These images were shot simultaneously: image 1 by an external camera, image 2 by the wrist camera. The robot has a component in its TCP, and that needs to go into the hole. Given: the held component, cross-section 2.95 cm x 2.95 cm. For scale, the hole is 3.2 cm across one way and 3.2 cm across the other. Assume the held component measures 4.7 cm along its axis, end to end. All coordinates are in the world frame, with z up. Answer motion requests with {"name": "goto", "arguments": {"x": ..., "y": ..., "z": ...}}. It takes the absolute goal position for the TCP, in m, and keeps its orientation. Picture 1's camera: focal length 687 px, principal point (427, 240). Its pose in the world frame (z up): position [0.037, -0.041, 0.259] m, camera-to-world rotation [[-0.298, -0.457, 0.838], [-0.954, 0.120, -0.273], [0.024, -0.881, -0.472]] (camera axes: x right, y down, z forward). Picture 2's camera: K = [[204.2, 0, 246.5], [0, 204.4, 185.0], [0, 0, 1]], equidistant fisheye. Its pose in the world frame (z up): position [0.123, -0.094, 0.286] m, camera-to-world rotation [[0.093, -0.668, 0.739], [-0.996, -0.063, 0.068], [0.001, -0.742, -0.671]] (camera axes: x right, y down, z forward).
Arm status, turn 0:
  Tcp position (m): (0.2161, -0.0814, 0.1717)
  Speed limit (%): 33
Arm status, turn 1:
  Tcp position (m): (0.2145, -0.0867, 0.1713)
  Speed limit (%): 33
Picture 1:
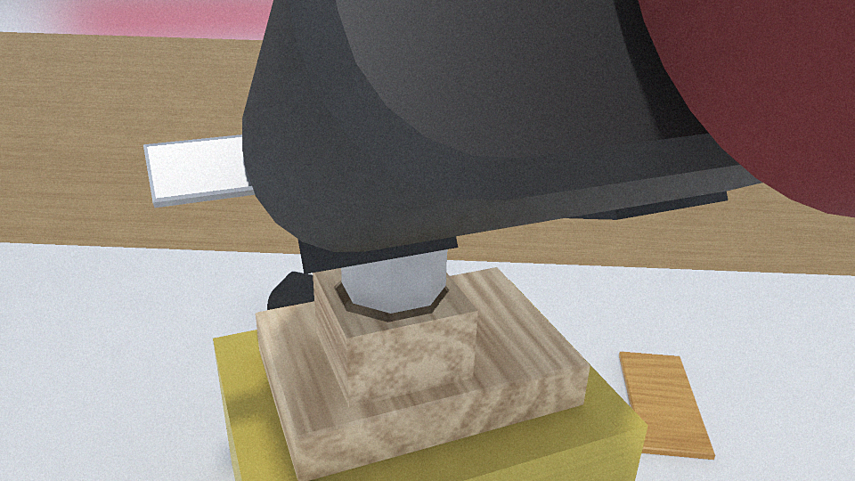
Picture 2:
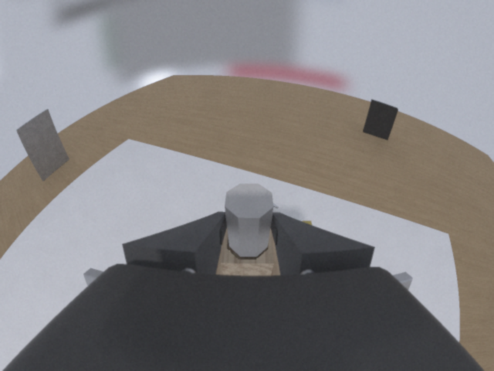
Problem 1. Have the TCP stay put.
{"name": "goto", "arguments": {"x": 0.2145, "y": -0.0867, "z": 0.1713}}
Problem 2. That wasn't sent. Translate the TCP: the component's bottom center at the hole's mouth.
{"name": "goto", "arguments": {"x": 0.2144, "y": -0.0859, "z": 0.1698}}
